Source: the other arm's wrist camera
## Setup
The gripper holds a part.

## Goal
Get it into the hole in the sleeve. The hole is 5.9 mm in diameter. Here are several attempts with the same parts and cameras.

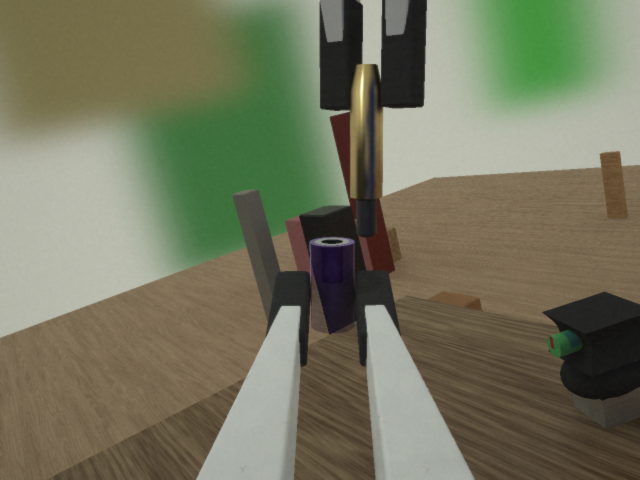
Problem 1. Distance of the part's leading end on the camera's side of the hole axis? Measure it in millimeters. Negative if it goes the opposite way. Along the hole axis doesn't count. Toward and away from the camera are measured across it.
-5
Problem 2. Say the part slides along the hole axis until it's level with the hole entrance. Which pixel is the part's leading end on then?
(366, 238)

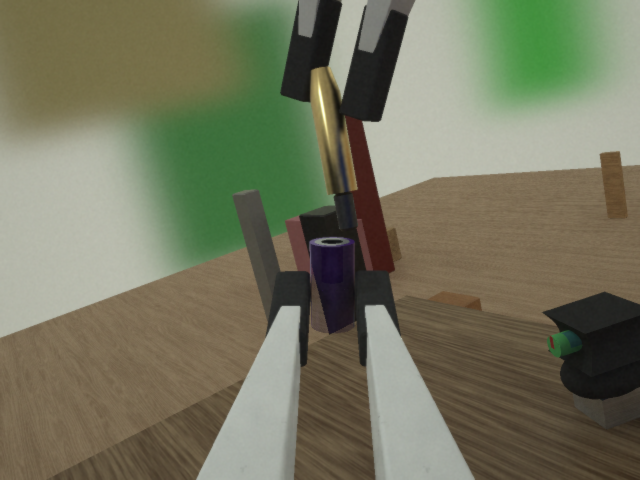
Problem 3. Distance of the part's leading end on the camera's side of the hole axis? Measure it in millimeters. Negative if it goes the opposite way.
-8
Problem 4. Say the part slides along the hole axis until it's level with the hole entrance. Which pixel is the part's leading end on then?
(349, 235)

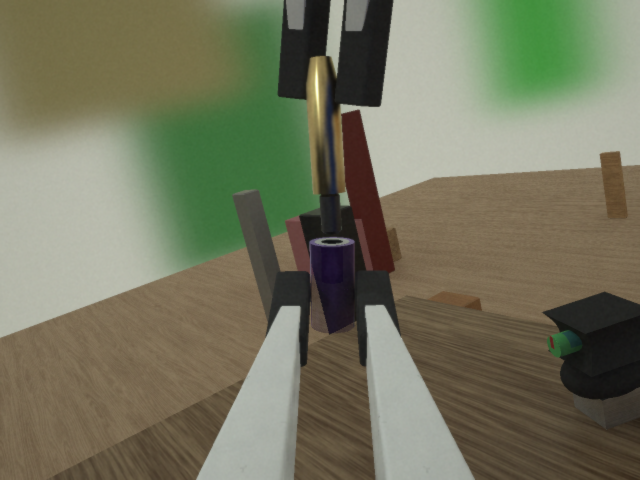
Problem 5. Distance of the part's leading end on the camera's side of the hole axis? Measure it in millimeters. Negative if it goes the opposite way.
0
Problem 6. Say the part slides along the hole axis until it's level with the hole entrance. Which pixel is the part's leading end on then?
(332, 241)

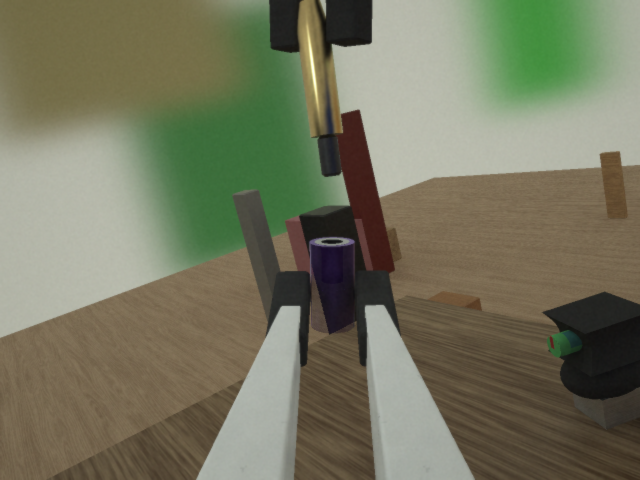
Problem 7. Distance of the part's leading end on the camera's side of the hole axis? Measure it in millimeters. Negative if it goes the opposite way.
-3
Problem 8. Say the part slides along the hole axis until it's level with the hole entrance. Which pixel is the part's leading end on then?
(332, 239)

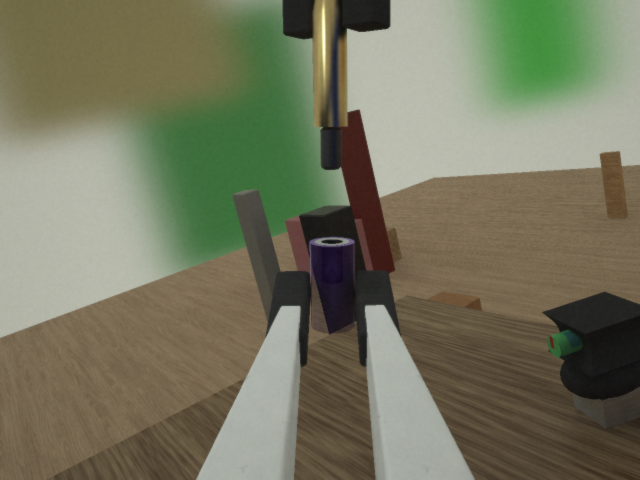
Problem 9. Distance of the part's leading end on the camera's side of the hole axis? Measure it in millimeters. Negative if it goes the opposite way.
0
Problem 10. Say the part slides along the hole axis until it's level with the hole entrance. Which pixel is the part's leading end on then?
(332, 241)

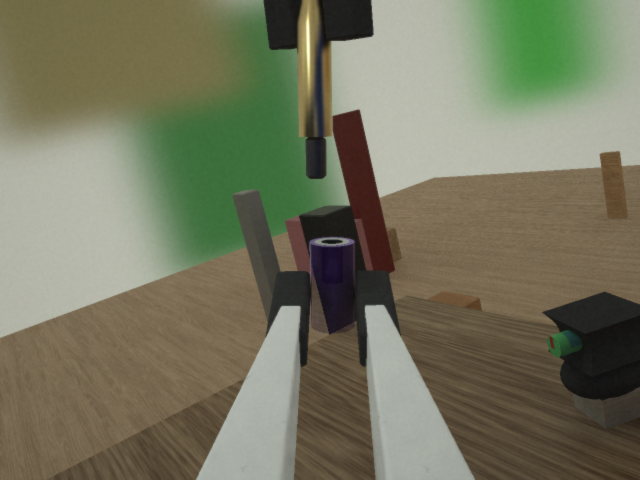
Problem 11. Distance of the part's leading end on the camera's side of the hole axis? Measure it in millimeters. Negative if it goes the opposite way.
-1
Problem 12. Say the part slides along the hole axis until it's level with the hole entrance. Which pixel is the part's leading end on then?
(317, 240)

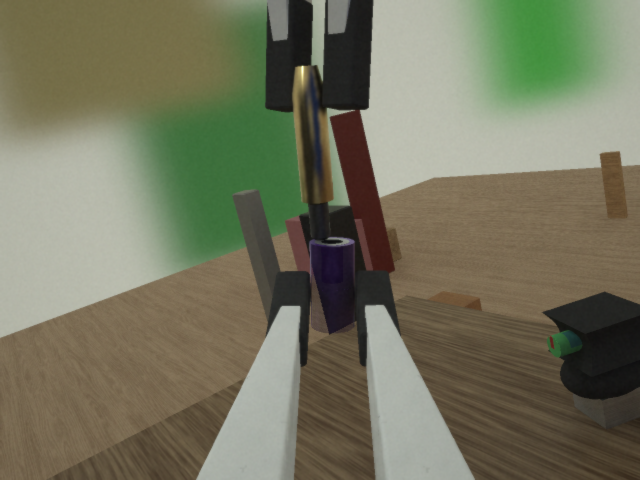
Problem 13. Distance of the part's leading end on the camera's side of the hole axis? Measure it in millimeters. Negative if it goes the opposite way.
-3
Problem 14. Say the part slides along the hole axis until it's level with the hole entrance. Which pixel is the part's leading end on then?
(321, 239)

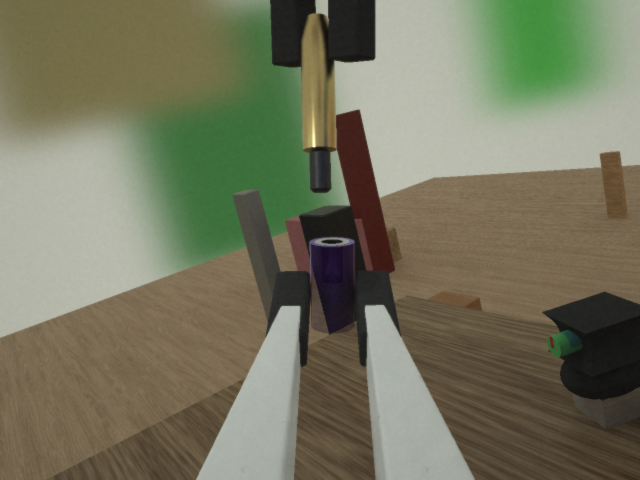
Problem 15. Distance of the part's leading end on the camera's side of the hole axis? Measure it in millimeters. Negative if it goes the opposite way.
5
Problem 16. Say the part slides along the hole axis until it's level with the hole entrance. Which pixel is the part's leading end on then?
(321, 245)
